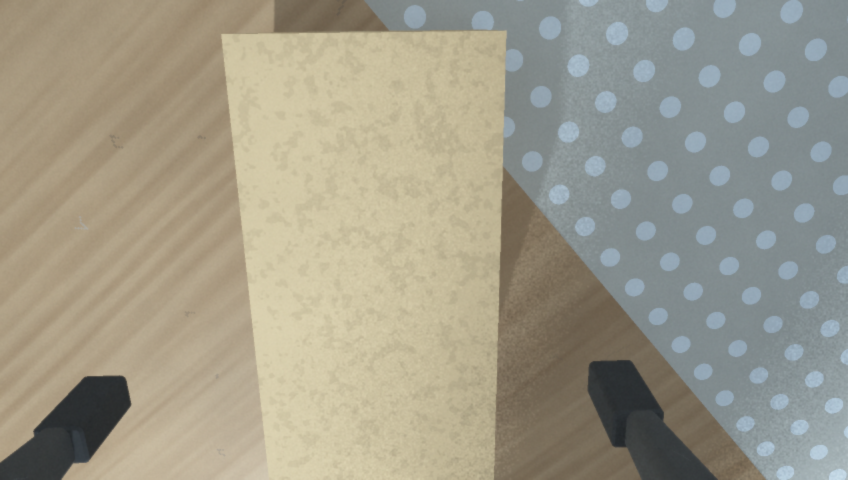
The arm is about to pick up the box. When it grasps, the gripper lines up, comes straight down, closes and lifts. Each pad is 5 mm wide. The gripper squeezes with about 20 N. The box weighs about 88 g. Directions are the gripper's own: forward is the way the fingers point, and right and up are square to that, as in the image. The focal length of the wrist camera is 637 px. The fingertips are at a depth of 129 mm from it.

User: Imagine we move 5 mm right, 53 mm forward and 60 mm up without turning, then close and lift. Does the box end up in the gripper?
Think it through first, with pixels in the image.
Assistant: Open fingertips: [197, 68] and [565, 55]
Their height above the table: 26 mm
Way in: clear.
The fingers overlap it by 24 mm from their tips.
Width at the pads: 60 mm
Once gripped, the pads press on it head-on.
Weight: about 88 g
Center of mass: [380, 249], 51 mm horizontally from the middle of where it's gripped
The pads can hold that.
Answer: Yes

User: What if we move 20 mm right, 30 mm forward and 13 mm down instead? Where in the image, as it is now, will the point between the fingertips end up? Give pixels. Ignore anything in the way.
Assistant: [450, 364]

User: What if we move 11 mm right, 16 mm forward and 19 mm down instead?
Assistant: [417, 414]
